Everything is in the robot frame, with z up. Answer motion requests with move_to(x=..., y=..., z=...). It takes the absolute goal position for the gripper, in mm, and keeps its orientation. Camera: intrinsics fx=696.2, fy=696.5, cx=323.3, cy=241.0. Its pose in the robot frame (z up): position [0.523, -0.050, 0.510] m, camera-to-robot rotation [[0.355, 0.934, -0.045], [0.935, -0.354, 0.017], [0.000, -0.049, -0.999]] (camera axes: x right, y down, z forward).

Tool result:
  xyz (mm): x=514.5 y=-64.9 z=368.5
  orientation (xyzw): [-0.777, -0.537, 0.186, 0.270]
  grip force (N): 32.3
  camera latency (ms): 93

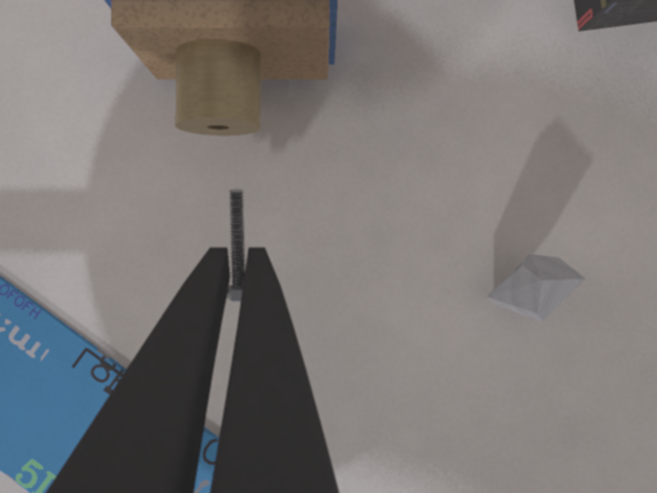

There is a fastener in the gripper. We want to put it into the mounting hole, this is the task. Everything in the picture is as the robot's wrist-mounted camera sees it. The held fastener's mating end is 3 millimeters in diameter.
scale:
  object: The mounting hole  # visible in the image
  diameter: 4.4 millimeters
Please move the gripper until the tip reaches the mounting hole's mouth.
move_to(x=501.7, y=-63.9, z=368.6)
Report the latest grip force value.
32.3 N
